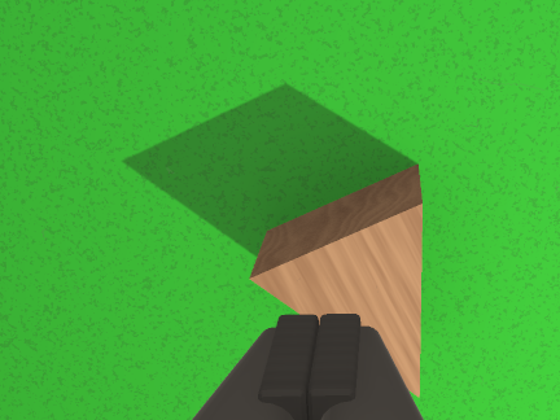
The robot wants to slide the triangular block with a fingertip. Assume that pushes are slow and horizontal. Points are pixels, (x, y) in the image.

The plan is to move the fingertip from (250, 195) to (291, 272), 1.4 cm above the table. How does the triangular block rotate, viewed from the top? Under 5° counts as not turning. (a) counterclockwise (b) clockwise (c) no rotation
a
